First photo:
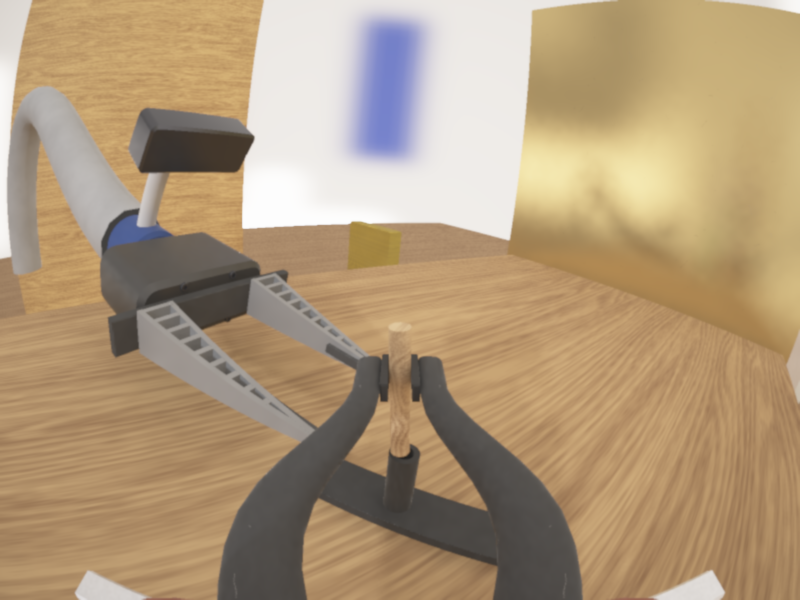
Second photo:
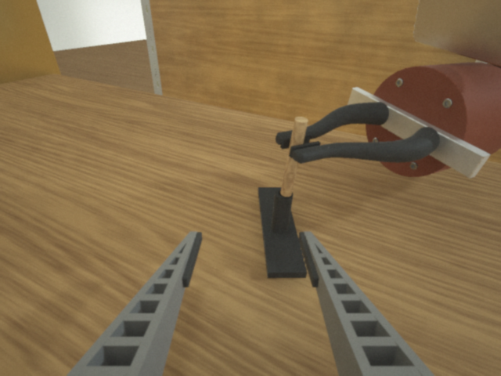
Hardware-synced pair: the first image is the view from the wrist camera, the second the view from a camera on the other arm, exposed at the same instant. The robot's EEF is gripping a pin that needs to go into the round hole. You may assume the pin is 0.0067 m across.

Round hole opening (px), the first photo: (404, 452)
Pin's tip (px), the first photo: (399, 450)
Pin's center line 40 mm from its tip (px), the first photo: (399, 351)
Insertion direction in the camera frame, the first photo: [-0.09, 0.94, 0.33]
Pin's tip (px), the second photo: (286, 193)
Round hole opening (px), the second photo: (284, 193)
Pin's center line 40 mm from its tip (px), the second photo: (298, 134)
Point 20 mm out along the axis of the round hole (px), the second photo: (287, 164)
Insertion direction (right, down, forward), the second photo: [-0.03, 0.83, 0.56]
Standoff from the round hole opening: 1 mm
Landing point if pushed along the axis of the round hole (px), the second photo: (285, 194)
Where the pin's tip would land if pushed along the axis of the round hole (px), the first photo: (399, 452)

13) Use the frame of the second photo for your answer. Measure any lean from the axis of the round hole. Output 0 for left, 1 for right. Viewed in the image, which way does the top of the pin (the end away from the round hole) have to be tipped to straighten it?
0

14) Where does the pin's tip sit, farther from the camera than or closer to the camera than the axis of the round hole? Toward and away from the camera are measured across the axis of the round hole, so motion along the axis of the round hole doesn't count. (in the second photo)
Closer

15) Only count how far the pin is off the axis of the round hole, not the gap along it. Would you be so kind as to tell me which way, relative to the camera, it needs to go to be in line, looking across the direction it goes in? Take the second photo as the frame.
Away from the camera

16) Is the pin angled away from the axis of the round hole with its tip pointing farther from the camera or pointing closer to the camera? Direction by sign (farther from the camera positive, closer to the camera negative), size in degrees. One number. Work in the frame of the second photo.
4

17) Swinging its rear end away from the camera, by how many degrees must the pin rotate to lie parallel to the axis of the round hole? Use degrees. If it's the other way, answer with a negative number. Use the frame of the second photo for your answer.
4

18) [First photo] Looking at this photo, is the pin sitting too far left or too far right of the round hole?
It's sitting too far left.

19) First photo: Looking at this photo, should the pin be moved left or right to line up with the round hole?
It should be moved right.

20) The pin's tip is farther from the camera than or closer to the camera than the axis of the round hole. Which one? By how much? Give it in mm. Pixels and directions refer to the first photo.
0 mm
